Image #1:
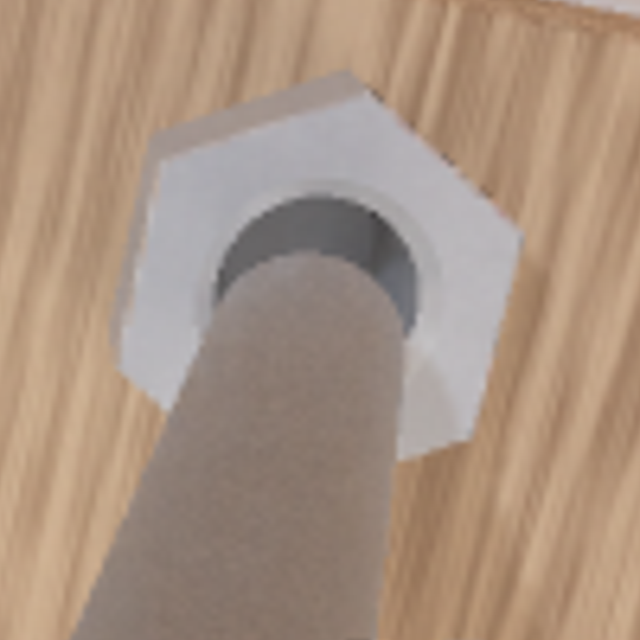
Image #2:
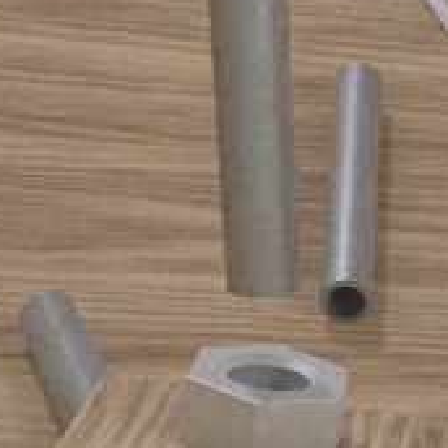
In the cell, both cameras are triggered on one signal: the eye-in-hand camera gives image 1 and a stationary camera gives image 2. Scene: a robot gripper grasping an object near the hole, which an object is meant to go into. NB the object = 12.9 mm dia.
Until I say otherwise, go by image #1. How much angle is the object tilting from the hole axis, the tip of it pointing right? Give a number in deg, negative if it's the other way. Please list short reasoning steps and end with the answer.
Tip at (306, 351)
50 mm back along its center line: (239, 601)
If it were straight, that would be at (426, 598)
The difference has a component of 184.9 px left
At about 21.7 px/mm, that's 184.9 / 21.7 = 8.5 mm
Its tail end leans asin(8.5 / 50) = 10° that way, so its tip points right
Answer: 10
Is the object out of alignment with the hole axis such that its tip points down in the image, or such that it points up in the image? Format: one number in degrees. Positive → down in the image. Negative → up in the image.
0
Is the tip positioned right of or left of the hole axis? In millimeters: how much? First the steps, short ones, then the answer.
Tip at (306, 351), hole at (319, 301)
Gap along the axis ≈ 15.5 mm
Pushed straight in, it lands at (281, 301)
Its miss has a component of 37.7 px left
Scale that way ≈ 14.15 px/mm
Offset = 37.7 / 14.15 = 2.7 mm
Answer: Left, 2.7 mm
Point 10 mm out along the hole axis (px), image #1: (336, 333)
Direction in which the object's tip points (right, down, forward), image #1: [0.17, -0.27, 0.95]
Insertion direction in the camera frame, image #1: [0.00, -0.26, 0.96]
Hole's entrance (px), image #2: (269, 371)
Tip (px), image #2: (264, 285)
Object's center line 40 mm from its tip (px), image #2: (251, 56)
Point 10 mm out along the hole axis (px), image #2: (276, 317)
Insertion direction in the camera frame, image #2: [-0.15, 0.96, 0.25]
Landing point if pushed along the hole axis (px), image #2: (254, 370)
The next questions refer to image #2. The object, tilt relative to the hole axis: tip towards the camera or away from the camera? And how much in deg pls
Away, 1 deg
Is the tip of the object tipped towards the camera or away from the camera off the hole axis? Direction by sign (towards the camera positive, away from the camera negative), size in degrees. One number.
-1
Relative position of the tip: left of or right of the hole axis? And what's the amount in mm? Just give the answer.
Left, 2.7 mm
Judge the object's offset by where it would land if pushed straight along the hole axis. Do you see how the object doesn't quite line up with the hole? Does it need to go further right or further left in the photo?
It needs to go further right.
